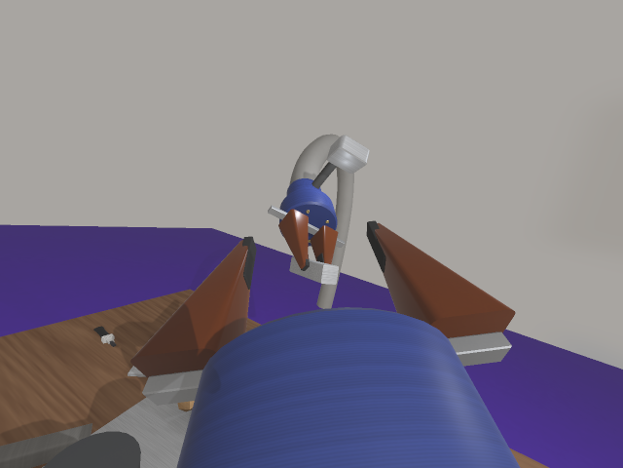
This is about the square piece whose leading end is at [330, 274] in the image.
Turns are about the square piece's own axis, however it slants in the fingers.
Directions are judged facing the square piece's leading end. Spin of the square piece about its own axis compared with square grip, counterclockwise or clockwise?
counterclockwise

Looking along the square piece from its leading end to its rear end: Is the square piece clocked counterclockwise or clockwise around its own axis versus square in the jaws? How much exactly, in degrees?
counterclockwise, 14 deg

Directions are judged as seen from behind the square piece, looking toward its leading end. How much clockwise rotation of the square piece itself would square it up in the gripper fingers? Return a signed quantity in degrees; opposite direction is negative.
-14
